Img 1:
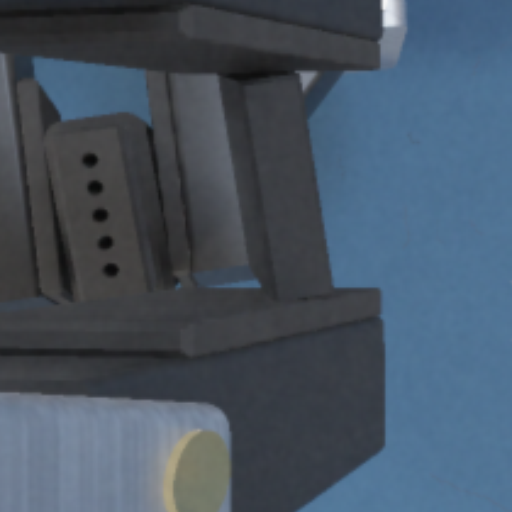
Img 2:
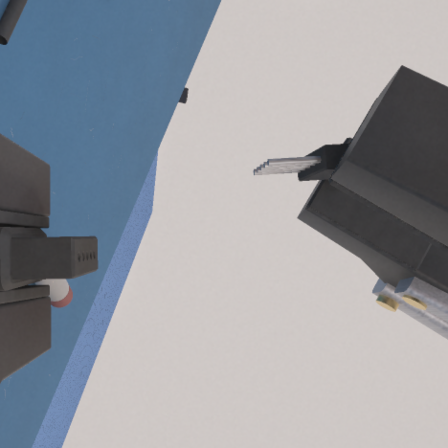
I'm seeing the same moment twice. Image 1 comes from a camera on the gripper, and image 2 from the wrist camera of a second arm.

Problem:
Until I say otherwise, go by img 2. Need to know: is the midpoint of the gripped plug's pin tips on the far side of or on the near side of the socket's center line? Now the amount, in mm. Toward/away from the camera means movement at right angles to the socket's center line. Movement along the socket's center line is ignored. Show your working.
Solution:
Leading end at [260, 167], socket at [87, 255]
Gap along the axis ≈ 27.0 mm
Pushed straight in, it lands at [81, 169]
Its miss has a component of 2.7 px to the near side
Scale that way ≈ 1.53 px/mm
Offset = 2.7 / 1.53 = 1.8 mm
=> 1.8 mm to the near side
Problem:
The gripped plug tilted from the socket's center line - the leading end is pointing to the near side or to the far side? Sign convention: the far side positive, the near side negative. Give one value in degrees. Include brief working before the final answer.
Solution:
Leading end at [260, 167]
10 mm back along its center line: [323, 163]
If it were straight, that would be at [325, 166]
The difference has a component of 1.8 px to the far side
At about 1.55 px/mm, that's 1.8 / 1.55 = 1.2 mm
Its tail end leans asin(1.2 / 10) = 7° that way, so its leading end points to the near side
=> -7
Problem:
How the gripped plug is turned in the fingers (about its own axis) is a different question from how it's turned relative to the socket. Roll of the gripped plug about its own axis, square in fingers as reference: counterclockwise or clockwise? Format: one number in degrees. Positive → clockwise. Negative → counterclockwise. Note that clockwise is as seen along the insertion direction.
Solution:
-9
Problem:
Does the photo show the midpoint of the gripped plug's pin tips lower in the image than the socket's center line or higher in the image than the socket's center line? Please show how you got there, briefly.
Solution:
Leading end at [260, 167], socket at [87, 255]
Gap along the axis ≈ 27.0 mm
Pushed straight in, it lands at [81, 169]
Its miss has a component of 85.7 px toward the top of the picture
Scale that way ≈ 6.56 px/mm
Offset = 85.7 / 6.56 = 13.1 mm
=> Higher
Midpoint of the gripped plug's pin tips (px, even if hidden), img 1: [249, 158]
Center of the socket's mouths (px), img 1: [100, 214]
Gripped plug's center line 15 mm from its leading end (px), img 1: [271, 177]
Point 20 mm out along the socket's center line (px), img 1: [75, 219]
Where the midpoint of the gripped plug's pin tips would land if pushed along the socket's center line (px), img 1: [247, 164]
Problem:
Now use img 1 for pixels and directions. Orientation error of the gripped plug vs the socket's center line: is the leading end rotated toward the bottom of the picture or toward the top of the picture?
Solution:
Up
